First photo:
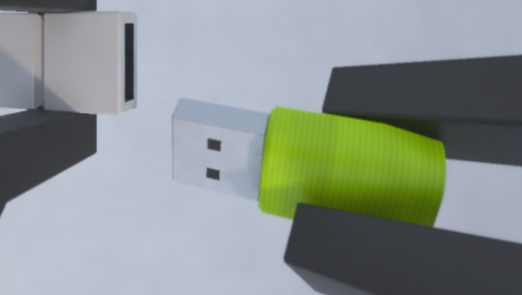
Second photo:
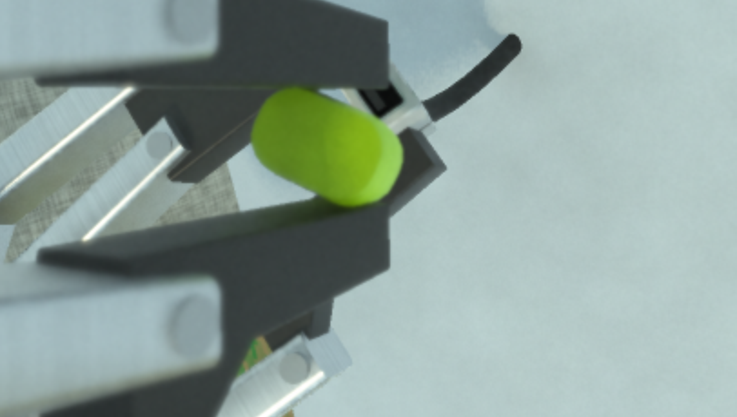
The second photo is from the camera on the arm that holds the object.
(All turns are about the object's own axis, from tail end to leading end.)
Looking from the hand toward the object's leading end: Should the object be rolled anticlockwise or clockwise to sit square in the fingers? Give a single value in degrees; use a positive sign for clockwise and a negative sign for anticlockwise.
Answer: -24
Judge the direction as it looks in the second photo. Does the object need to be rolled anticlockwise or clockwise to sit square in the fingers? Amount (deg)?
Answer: Anticlockwise, 24°
